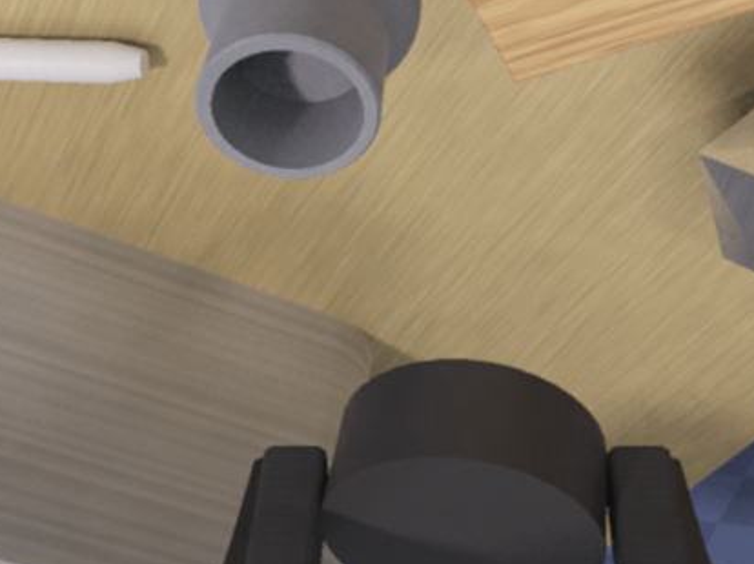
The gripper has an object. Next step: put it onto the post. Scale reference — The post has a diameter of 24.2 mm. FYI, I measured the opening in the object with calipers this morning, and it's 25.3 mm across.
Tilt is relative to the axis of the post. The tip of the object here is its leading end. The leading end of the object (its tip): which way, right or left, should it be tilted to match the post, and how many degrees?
Left, 6.1°
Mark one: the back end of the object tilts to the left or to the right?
left
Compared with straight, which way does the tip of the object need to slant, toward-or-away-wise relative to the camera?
Away from the camera
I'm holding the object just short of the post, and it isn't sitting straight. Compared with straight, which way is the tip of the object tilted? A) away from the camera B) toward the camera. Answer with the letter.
B
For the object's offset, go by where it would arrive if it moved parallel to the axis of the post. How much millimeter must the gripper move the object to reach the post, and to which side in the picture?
25.6 mm to the left
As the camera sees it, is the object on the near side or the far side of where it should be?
the far side
